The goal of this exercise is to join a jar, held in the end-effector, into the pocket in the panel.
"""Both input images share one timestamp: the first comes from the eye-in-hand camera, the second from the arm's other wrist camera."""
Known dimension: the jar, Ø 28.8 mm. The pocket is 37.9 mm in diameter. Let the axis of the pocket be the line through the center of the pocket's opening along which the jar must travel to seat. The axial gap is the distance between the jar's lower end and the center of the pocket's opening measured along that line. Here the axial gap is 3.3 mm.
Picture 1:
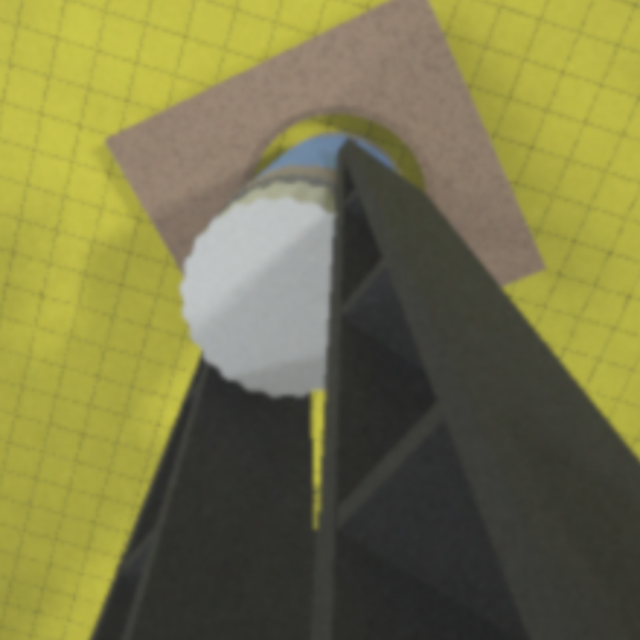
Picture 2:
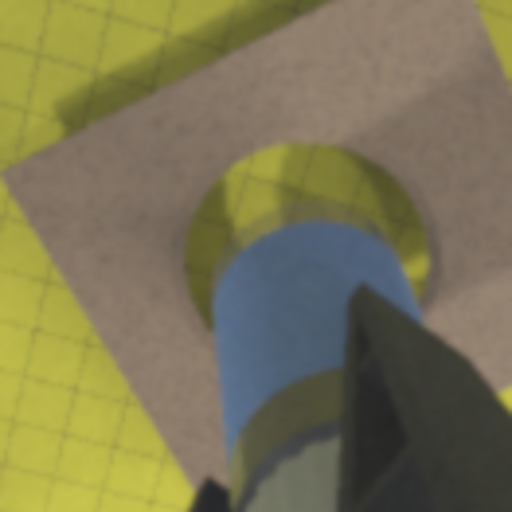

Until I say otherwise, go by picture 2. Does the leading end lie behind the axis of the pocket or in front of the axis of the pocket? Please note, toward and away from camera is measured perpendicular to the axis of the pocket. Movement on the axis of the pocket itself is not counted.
Behind

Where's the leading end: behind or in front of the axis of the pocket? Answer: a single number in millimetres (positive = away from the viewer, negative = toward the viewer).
2

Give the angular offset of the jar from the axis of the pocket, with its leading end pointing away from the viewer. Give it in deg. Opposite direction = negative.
-9.3

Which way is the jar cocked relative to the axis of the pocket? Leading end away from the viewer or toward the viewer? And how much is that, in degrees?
9.3° toward

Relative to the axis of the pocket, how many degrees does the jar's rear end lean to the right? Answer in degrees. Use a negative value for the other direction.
4.4

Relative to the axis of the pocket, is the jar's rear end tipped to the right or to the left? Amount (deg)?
4.4° right

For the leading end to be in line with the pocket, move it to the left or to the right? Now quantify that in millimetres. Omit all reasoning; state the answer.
0 mm

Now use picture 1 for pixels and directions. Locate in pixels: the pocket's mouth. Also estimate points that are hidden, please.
(338, 201)

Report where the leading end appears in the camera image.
(338, 199)

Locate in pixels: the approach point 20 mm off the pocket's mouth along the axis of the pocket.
(335, 237)

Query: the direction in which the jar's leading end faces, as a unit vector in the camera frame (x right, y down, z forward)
[0.12, -0.20, 0.97]

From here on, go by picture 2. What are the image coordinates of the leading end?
(306, 283)

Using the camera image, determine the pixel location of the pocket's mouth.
(306, 265)

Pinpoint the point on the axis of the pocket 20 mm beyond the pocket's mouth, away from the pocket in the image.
(310, 311)

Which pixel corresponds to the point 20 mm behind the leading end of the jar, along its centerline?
(322, 351)

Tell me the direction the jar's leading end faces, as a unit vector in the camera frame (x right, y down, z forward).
[-0.12, -0.53, 0.84]

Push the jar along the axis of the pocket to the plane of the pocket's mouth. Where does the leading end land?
(306, 276)

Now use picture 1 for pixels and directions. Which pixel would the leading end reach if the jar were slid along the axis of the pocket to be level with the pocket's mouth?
(338, 194)
